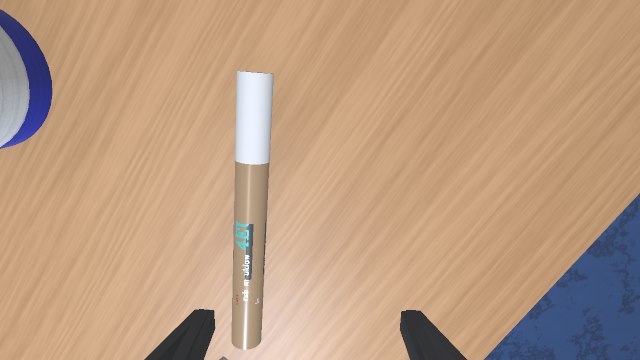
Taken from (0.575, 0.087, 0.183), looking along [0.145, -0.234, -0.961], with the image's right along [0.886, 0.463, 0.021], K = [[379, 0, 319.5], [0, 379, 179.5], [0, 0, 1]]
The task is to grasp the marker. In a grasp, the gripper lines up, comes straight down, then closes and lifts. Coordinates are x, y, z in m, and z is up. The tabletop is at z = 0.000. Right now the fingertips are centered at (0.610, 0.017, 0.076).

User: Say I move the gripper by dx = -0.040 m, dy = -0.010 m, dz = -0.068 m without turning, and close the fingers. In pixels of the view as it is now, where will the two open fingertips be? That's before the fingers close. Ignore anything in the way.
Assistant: (165, 215) and (289, 217)

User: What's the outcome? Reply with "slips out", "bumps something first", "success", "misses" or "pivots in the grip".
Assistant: success

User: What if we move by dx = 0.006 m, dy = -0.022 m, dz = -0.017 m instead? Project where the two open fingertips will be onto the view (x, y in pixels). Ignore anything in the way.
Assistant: (217, 341) and (374, 341)

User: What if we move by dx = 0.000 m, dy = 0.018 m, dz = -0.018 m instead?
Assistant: (248, 249) and (415, 250)

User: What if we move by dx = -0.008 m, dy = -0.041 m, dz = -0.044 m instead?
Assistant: (187, 320) and (319, 321)

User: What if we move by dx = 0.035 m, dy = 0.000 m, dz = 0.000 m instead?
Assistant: (310, 358) and (487, 358)

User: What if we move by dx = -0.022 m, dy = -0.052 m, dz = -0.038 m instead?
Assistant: (144, 336) and (280, 337)
